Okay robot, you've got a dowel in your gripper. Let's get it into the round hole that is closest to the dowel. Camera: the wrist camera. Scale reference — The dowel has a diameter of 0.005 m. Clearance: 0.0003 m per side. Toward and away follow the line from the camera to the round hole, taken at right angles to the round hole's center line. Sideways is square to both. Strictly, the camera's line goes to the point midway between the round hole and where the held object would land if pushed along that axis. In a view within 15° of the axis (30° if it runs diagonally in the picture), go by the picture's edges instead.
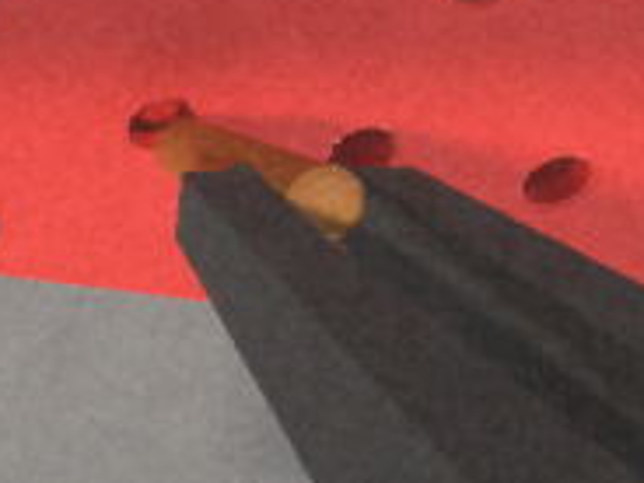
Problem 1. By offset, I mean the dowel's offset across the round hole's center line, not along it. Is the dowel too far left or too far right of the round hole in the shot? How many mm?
Right, 0.8 mm
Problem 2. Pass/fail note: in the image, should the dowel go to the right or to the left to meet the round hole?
To the left
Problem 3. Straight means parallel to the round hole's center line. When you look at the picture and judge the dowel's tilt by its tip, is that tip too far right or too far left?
The tip is too far left.
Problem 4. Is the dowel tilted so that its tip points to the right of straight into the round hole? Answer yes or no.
no
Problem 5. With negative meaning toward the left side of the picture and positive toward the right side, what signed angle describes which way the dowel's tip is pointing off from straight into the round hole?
-13°
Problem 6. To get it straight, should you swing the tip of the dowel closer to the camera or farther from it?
closer
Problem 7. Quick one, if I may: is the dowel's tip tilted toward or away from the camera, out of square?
Away
